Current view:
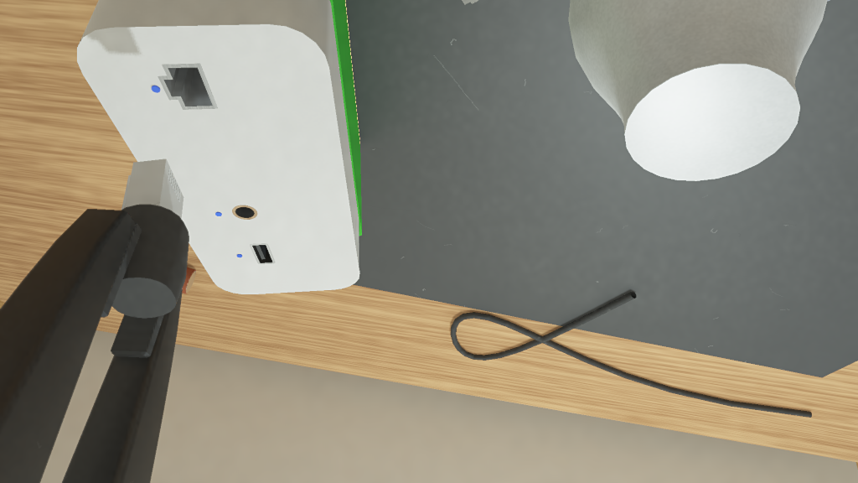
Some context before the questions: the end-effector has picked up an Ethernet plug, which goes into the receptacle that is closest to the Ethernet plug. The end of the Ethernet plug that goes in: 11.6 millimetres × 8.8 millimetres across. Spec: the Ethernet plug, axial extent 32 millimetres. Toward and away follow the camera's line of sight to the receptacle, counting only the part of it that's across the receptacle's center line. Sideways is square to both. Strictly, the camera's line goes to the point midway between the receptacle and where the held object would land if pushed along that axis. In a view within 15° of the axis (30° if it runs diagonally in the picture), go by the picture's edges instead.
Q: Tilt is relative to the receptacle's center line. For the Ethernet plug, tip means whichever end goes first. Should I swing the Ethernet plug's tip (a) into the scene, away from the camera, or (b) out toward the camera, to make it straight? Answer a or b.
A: b
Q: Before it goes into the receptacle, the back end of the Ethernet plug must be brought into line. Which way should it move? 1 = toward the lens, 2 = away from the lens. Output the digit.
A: 2
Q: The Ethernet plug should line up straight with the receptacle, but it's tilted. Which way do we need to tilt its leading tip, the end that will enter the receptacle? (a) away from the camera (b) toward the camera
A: b
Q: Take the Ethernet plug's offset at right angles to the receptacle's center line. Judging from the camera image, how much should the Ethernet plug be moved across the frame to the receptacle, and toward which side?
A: 1.7 mm toward the right
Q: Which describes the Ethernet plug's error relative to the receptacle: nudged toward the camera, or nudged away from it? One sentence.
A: It's nudged away from the camera.
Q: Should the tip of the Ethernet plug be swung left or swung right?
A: It should be swung right.
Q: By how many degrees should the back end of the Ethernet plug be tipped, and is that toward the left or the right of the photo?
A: 4°, toward the left.
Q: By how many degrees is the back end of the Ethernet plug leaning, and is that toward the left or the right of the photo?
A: 4°, toward the right.
